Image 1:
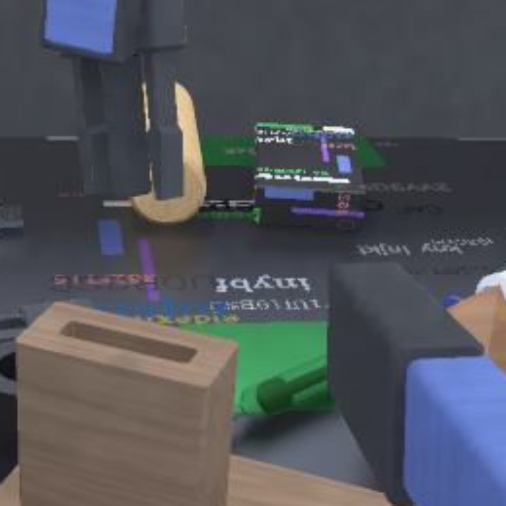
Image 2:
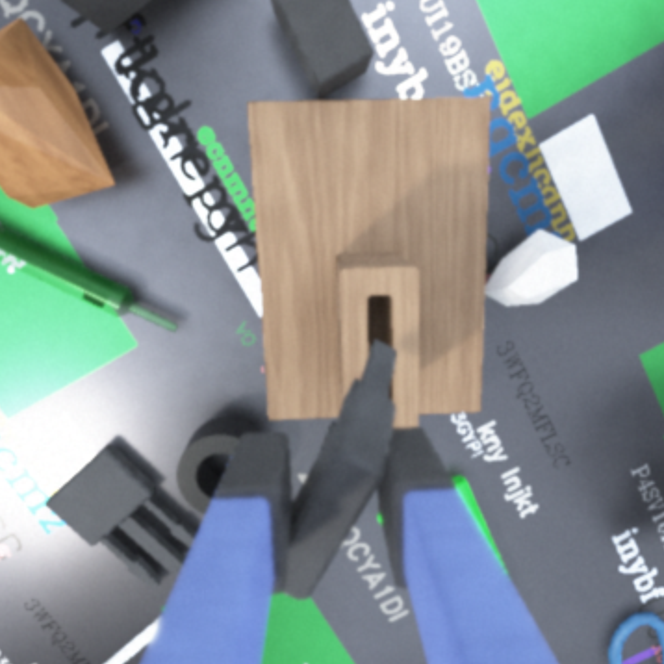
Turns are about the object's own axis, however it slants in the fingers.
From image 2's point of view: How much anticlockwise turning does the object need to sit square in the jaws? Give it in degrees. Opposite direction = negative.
26
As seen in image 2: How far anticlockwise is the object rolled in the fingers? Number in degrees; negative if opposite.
-26
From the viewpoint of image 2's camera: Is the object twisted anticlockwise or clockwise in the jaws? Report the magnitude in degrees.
Clockwise, 26°
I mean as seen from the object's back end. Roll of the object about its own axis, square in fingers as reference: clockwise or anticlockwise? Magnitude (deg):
Clockwise, 26°
